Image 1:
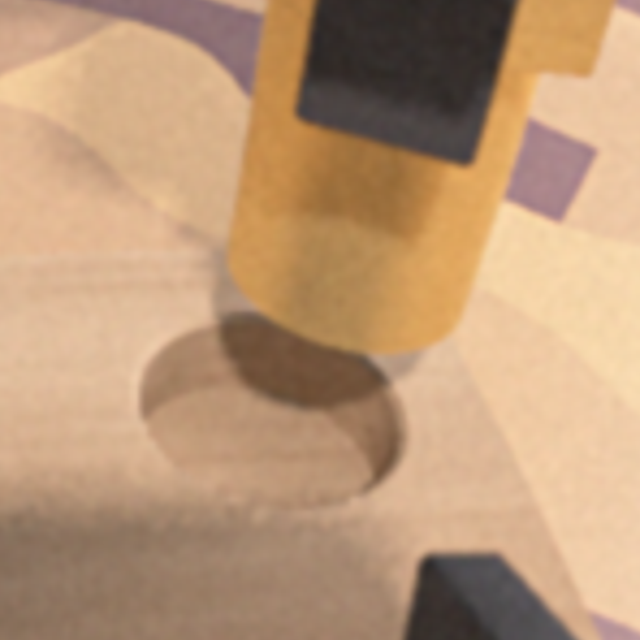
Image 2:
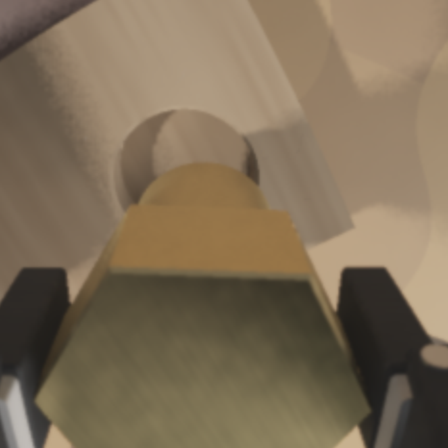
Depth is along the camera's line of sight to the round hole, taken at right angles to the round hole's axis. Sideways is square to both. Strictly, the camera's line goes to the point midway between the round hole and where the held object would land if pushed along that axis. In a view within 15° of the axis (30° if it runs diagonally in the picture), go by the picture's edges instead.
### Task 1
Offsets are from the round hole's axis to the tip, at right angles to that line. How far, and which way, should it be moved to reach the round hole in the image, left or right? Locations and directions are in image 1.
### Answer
5.1 mm left
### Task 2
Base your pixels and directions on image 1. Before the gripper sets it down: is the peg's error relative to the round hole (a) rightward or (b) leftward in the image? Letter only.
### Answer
a
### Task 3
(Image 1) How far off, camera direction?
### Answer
4.6 mm too far from the camera.
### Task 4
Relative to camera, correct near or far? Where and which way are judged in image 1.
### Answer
Near
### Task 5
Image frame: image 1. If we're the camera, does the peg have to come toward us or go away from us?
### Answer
toward us
